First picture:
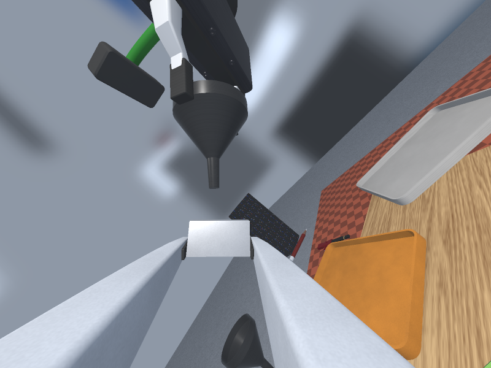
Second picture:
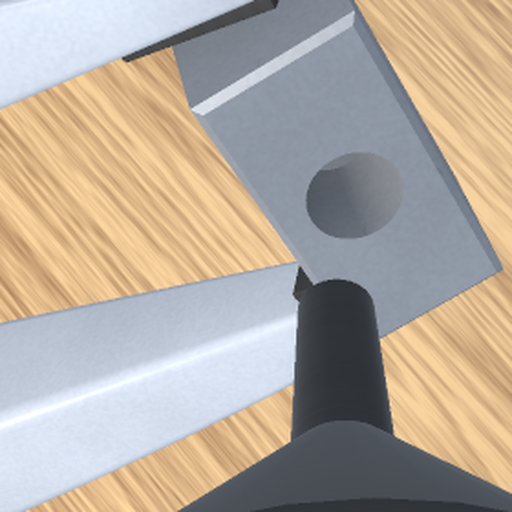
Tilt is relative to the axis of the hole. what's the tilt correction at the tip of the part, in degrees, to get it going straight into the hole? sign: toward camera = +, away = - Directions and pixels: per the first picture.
+9°
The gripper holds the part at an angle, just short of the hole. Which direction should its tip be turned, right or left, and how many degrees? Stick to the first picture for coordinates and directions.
Left, 5 degrees
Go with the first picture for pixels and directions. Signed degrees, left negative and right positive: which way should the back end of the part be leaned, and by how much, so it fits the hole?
+5°
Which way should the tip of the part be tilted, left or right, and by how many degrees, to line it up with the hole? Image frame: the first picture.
Left, 5 degrees
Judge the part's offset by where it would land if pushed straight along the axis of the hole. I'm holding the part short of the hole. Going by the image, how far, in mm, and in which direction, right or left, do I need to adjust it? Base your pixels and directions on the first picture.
5.7 mm, right
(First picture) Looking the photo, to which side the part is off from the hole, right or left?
Left
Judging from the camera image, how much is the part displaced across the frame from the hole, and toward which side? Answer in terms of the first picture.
5.7 mm toward the left
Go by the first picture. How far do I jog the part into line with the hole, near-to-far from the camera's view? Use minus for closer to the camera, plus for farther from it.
+5.3 mm
